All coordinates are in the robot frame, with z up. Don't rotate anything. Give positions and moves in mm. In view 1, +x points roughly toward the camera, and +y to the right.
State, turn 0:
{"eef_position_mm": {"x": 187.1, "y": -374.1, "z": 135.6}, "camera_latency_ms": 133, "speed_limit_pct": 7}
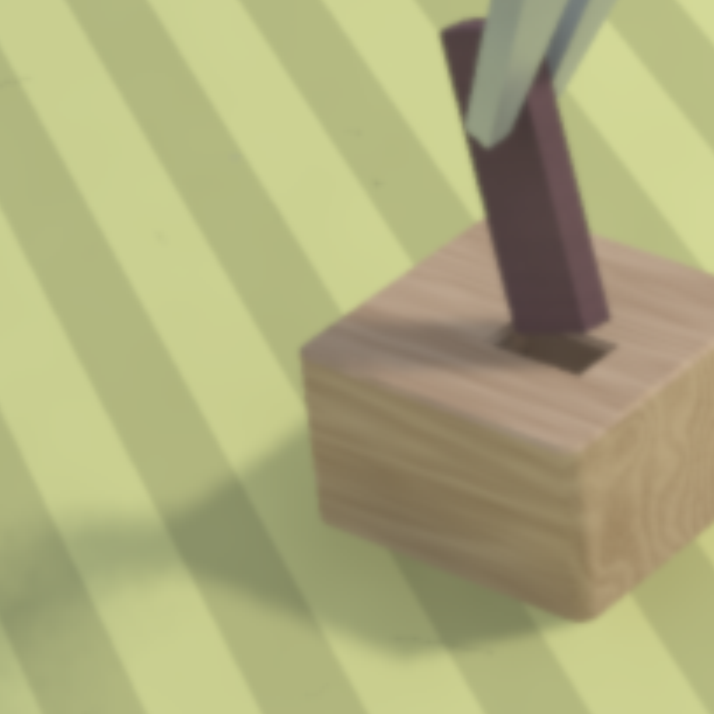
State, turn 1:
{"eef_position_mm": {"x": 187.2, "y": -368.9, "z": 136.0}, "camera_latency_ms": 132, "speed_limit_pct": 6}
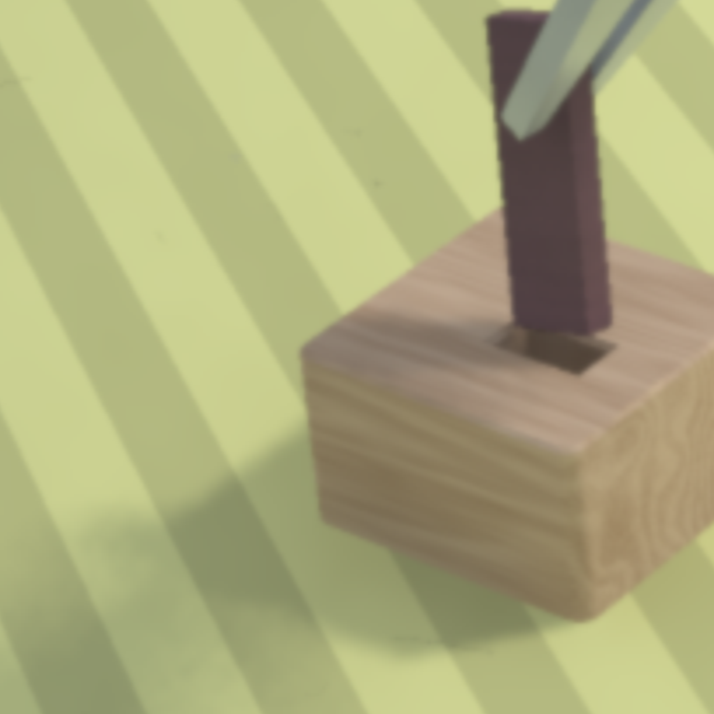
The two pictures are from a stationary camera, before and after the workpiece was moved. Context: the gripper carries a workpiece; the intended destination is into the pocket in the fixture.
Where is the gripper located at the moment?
{"x": 187.2, "y": -368.9, "z": 136.0}
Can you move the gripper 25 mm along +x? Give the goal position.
{"x": 212.2, "y": -368.9, "z": 136.0}
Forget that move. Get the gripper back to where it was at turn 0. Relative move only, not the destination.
{"x": -0.1, "y": -5.2, "z": -0.4}
